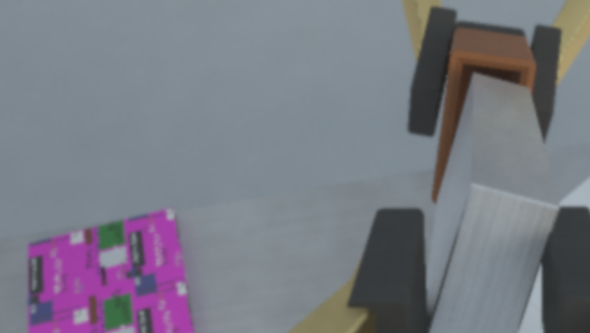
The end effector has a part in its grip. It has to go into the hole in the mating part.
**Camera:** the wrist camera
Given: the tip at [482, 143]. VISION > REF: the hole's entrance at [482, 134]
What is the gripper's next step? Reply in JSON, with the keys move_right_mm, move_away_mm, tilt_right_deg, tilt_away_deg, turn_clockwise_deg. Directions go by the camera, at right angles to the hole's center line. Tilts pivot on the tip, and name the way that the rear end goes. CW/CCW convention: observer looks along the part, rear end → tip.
{"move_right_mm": 0.0, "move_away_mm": 0.0, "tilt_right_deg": 0, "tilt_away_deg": 0, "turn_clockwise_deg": -8}
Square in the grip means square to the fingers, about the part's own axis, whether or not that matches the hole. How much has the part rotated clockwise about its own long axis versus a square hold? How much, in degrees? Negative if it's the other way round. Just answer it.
17
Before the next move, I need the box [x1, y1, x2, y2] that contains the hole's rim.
[444, 64, 521, 201]
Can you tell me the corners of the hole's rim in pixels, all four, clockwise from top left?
[462, 64], [521, 73], [501, 201], [444, 193]
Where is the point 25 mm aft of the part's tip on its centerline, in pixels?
[482, 173]
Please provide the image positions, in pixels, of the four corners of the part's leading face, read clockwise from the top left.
[474, 74], [526, 88], [489, 210], [439, 197]
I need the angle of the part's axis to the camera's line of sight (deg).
17
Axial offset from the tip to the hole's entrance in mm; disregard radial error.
9.2 mm
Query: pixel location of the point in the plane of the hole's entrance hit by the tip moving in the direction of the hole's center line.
[482, 134]
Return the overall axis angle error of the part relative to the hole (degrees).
0
